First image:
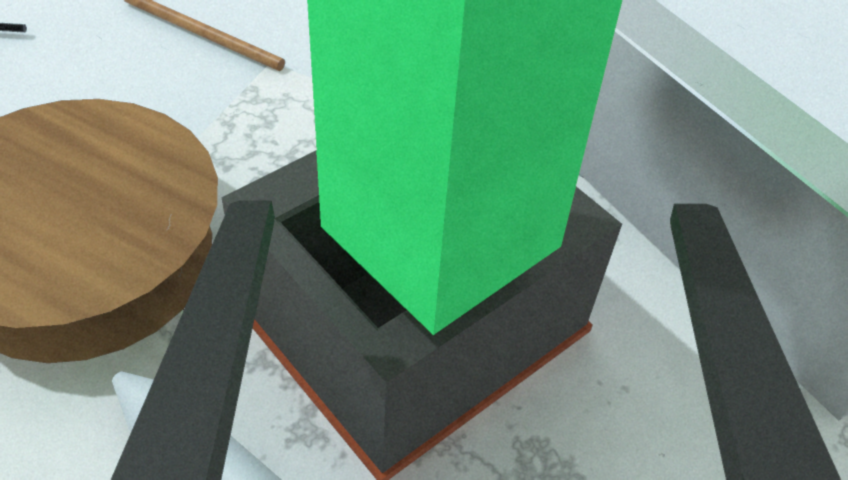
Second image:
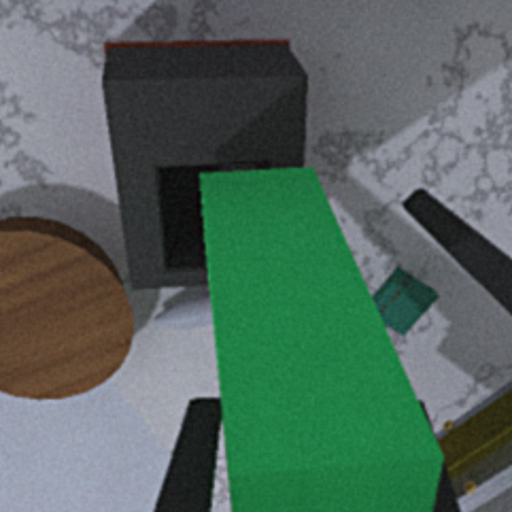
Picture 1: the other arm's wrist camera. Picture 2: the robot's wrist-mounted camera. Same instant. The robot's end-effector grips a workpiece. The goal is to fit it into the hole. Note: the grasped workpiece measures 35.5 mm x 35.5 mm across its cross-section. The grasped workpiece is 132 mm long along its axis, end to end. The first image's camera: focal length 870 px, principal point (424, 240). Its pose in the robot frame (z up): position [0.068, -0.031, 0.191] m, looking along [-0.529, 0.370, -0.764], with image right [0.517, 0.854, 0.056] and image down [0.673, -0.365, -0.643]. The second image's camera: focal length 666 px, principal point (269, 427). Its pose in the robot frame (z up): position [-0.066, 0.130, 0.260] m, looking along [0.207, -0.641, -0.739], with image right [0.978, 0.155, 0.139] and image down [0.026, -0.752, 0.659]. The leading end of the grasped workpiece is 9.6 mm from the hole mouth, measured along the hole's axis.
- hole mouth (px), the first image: (393, 231)
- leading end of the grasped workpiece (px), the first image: (440, 236)
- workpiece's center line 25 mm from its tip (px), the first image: (449, 147)
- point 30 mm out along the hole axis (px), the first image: (397, 132)
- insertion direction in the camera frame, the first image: [-0.06, 0.64, 0.76]
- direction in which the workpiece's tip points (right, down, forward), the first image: [-0.05, 0.66, 0.75]
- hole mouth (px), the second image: (216, 219)
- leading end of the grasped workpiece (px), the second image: (258, 224)
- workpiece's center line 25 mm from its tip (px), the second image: (266, 259)
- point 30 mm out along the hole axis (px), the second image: (223, 261)
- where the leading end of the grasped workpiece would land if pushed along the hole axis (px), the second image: (254, 212)
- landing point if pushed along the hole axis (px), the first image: (437, 264)
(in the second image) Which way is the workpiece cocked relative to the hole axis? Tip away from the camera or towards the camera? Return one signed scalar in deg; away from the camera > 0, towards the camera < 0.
1
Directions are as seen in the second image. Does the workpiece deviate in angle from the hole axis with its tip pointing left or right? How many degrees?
right, 1 deg
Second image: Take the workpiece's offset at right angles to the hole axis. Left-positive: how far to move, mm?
13.4 mm
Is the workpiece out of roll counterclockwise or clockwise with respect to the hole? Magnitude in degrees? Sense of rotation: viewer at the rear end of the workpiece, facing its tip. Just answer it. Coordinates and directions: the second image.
counterclockwise, 1 deg
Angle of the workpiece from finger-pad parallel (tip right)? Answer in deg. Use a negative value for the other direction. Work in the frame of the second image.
-9
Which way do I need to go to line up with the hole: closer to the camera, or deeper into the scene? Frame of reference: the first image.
Deeper into the scene.
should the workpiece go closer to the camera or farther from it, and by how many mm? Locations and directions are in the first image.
farther from the camera, 8.5 mm
